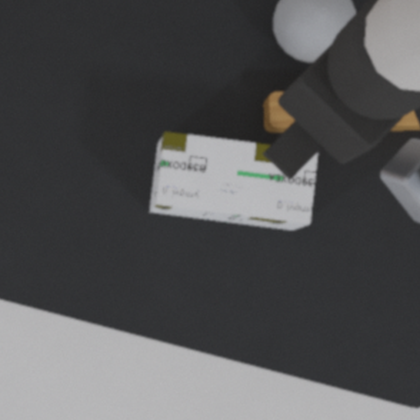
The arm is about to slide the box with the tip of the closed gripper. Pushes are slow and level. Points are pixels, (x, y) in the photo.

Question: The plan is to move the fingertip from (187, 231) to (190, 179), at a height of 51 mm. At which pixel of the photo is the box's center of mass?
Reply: (230, 182)

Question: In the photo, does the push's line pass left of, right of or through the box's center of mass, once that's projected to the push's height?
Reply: Left of it

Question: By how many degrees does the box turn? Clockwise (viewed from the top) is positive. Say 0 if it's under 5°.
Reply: 22
